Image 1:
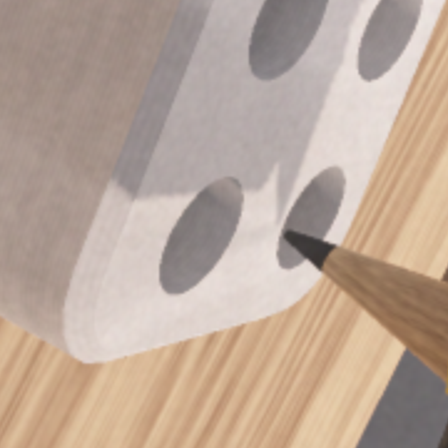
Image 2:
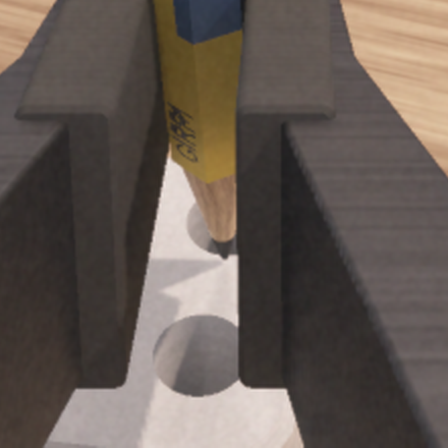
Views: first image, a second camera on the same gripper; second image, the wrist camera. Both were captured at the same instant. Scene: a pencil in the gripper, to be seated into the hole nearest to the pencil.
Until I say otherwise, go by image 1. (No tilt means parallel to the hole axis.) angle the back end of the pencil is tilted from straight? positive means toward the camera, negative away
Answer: +7°
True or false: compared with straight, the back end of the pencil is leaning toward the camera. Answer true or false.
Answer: true
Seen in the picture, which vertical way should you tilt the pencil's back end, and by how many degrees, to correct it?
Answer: Up, 2°
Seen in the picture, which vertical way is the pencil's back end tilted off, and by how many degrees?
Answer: Down, 2°
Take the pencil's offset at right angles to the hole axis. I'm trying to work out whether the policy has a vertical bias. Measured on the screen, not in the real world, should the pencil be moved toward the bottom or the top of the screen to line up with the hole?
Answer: Top
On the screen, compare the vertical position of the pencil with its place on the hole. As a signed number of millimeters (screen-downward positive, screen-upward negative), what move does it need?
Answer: -2.5 mm
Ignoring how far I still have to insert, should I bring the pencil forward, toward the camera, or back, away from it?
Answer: I should bring it back.
